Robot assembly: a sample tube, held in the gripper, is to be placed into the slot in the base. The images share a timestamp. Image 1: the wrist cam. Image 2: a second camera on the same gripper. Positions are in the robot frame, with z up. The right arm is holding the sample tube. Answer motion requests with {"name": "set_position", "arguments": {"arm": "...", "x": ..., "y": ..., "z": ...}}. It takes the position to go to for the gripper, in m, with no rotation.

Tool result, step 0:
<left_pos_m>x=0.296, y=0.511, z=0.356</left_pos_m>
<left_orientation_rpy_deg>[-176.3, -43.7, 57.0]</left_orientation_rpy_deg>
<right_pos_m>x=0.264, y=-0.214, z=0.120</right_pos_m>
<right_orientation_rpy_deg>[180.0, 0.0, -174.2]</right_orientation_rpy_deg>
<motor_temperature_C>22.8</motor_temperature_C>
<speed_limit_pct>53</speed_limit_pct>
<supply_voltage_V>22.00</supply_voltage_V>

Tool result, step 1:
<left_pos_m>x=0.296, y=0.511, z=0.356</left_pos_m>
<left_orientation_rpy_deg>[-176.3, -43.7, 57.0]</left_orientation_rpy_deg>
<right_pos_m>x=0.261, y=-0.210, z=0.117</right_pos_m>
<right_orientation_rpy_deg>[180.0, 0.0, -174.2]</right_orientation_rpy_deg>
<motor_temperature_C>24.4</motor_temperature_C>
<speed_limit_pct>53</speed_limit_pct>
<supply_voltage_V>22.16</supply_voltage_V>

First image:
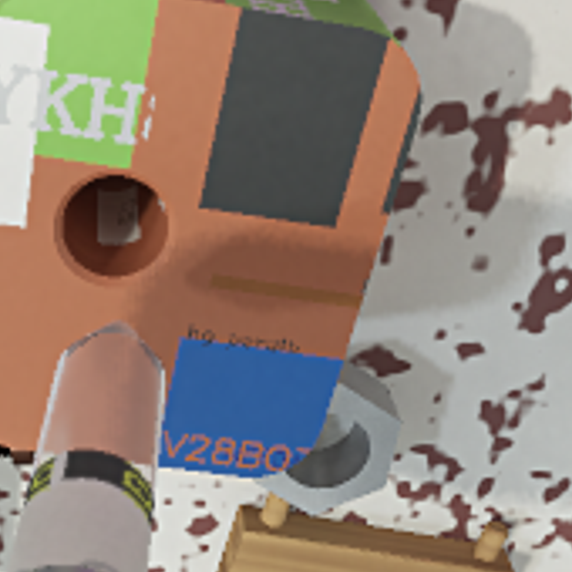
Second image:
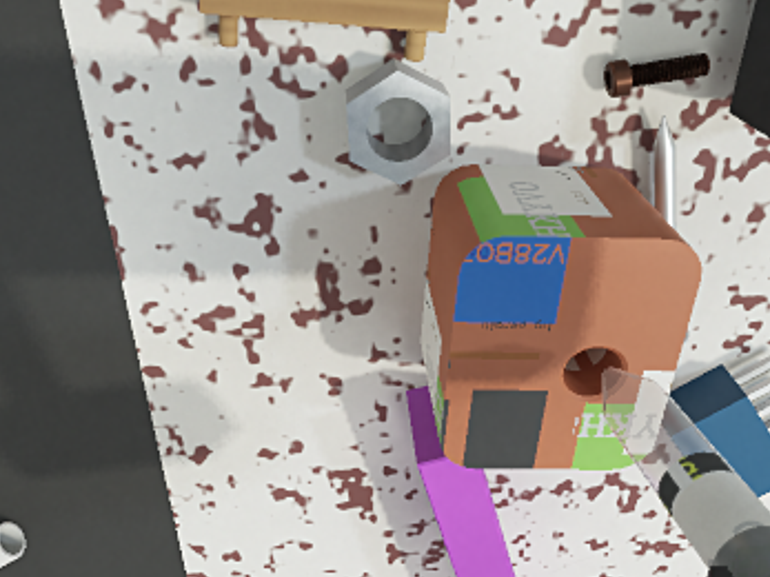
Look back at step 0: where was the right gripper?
x=0.264, y=-0.214, z=0.120
